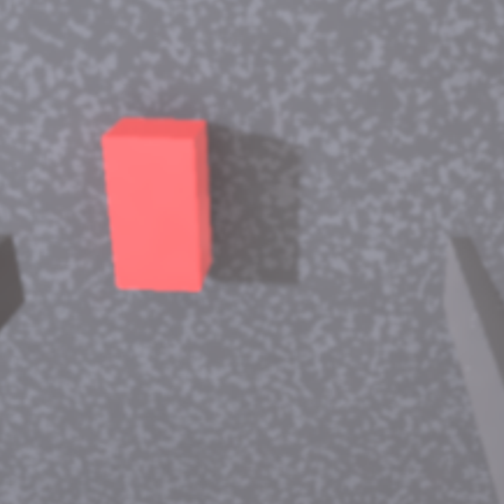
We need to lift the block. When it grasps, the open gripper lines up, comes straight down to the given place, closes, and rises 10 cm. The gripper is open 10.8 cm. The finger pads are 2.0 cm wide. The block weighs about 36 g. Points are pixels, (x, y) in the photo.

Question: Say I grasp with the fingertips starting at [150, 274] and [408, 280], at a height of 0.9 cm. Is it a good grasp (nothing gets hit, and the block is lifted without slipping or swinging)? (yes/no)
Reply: no
